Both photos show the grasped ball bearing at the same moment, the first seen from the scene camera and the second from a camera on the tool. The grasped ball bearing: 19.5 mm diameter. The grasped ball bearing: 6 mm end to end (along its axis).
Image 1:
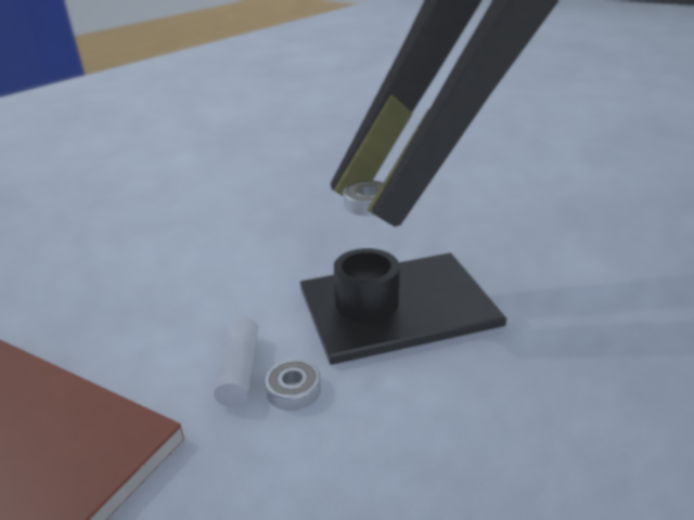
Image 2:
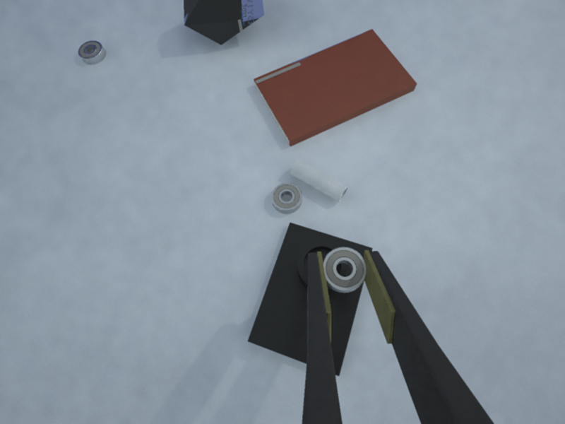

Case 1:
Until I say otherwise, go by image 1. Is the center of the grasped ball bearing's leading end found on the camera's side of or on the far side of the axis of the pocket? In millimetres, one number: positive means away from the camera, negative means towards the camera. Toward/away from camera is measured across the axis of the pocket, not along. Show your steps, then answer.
Image 1: bottom at x=368, y=204, pocket at x=366, y=265
Image 2: bottom at x=342, y=270, pocket at x=322, y=264
Let g be the gap along the axis, d the offset away from image 1's camera, and s the offset to the right in image 1
s ≈ 1.3 mm
In image 1 it looks 23.8 mm out along the axis: 0.84 g + 0.55 d = 23.8
In image 2 it looks 9.8 mm across the axis (right is positive): 0.95 d - 0.31 s = 9.8
Solving: g = 21.3 mm, d = 10.7 mm
Final answer: +10.7
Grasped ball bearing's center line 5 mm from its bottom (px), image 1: x=368, y=192
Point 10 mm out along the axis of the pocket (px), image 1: x=365, y=243
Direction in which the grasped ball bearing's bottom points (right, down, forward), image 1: [0.03, 0.84, 0.54]
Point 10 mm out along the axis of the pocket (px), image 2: x=323, y=260
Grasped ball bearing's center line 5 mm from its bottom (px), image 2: x=344, y=268
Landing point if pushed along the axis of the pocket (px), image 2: x=338, y=278
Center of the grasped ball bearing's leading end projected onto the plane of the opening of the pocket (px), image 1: x=369, y=251

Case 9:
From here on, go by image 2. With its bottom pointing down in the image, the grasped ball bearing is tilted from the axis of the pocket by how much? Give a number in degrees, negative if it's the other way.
0
